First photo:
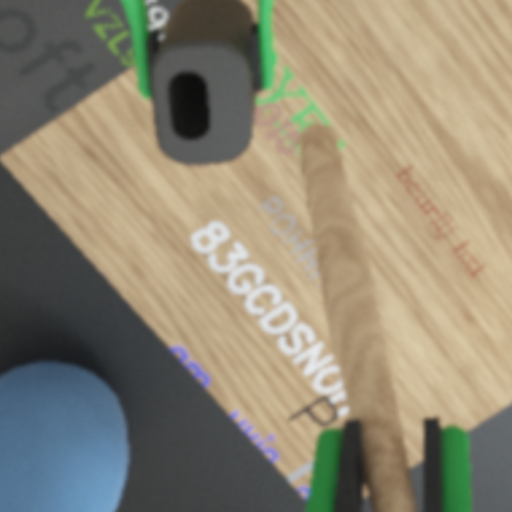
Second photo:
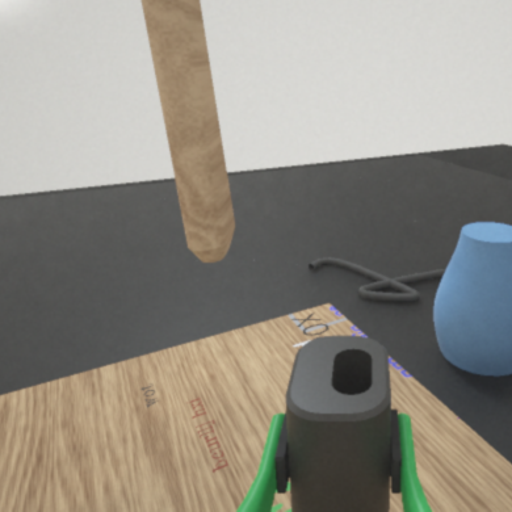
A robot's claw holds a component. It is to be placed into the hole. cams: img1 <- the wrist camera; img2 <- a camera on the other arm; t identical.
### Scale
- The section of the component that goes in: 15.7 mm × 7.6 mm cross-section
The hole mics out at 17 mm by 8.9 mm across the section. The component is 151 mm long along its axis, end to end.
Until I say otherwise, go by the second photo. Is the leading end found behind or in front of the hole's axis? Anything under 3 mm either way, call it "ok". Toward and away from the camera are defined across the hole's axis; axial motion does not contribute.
behind
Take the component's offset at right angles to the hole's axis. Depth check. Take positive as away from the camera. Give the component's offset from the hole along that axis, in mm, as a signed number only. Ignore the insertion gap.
+5.8
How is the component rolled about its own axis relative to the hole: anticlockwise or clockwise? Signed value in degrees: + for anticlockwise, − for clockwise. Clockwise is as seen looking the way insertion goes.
4
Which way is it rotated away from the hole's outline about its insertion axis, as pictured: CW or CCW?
CCW
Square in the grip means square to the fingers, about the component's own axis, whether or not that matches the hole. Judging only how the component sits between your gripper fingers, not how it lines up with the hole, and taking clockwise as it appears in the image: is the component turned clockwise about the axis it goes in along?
No
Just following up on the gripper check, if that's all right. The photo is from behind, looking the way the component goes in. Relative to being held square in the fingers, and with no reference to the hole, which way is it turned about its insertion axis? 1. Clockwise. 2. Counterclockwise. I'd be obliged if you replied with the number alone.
2
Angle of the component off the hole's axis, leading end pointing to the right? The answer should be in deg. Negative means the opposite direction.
4
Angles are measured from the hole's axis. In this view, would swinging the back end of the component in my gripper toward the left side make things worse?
Yes
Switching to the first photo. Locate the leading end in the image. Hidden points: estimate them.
(318,151)
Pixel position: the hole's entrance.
(189,106)
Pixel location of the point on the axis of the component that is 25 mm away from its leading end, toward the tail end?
(329,206)
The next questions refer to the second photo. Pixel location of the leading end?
(215,253)
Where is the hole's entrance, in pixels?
(352,370)
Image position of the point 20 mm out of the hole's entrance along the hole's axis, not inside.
(351,288)
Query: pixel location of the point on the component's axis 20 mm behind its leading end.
(199,160)
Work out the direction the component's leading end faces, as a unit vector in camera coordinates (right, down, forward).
[0.07, 0.95, 0.30]
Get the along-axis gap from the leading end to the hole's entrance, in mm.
27.7
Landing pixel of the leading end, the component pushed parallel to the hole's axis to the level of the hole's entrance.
(225,368)
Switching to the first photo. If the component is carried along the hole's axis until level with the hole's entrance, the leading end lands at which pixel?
(315,99)
